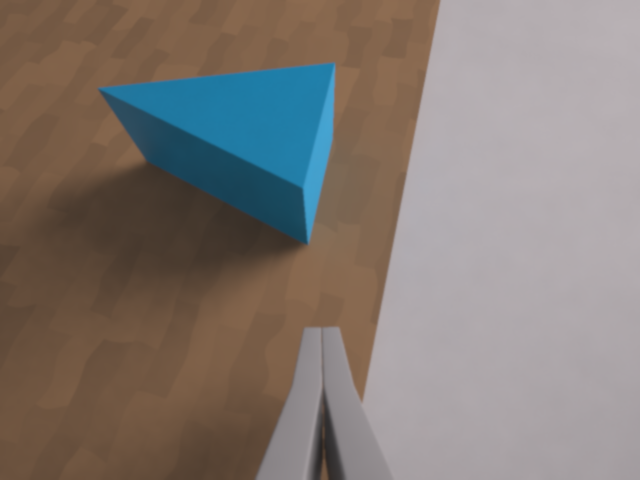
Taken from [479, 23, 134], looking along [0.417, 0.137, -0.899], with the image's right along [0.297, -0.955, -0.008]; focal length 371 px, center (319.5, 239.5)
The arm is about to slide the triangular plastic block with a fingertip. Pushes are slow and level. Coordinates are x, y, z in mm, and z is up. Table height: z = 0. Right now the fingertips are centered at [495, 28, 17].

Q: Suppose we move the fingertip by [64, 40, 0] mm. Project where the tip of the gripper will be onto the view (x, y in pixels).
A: [273, 165]

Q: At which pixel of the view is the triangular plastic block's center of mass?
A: [253, 148]

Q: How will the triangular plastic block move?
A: It slides, and turns counterclockwise by about 30° (seen from above).

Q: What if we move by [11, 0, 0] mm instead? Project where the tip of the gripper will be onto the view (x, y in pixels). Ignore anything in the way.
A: [331, 325]
